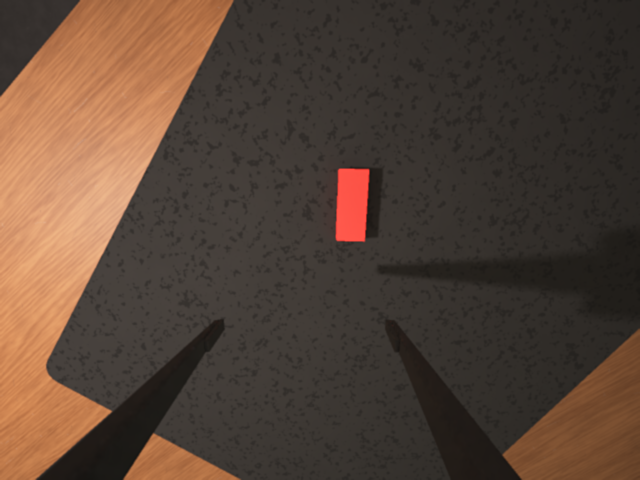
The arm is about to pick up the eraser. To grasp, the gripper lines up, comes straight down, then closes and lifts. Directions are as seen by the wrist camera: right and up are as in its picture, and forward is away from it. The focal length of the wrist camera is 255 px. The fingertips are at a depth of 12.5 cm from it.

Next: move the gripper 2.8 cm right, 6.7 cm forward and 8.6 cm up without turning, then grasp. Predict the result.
It's held firmly, and lifts cleanly.

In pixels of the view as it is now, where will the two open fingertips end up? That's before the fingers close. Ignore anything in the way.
[295, 181] and [399, 180]

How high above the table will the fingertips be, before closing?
0.3 cm
